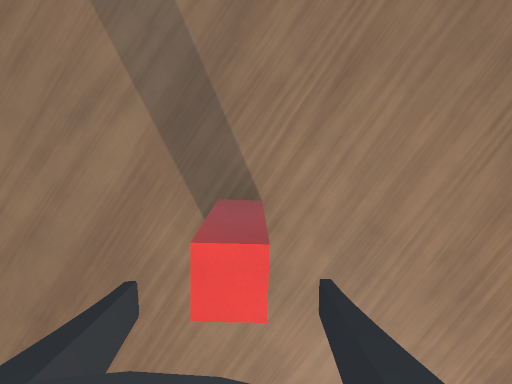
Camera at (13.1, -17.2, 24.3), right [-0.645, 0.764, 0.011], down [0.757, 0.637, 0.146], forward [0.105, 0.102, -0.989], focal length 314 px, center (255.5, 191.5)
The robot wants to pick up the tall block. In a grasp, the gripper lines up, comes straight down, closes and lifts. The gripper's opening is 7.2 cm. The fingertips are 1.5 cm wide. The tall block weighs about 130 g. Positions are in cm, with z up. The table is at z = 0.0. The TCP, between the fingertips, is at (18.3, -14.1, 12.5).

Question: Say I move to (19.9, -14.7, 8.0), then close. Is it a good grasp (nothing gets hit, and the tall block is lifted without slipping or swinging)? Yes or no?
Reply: Yes
